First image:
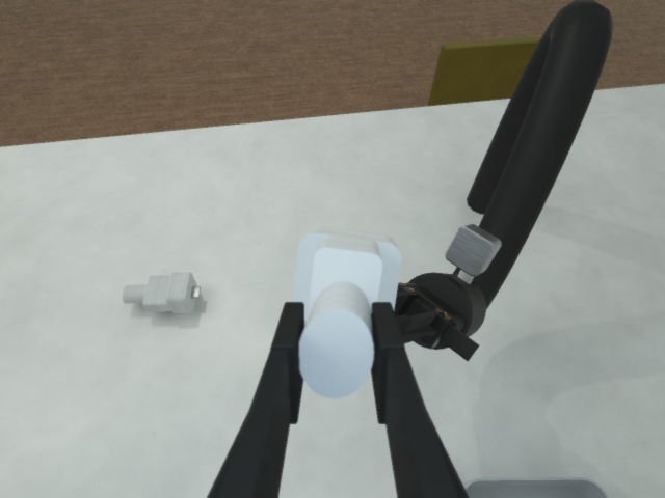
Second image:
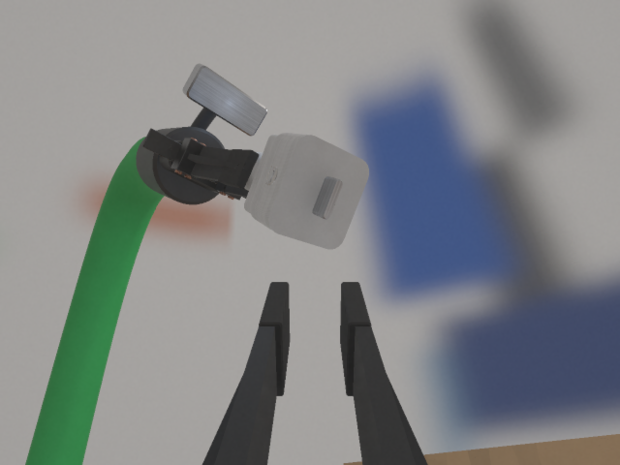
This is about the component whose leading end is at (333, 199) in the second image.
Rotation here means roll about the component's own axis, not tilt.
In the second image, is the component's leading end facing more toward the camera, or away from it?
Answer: Toward
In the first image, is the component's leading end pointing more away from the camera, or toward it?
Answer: Away
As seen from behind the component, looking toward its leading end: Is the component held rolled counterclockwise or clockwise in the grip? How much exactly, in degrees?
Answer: 7 deg clockwise
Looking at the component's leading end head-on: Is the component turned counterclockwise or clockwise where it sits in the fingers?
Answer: Counterclockwise
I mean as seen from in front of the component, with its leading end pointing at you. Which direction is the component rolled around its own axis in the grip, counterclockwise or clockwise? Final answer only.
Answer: Counterclockwise
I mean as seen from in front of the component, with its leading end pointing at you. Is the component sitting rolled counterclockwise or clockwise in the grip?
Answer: Counterclockwise
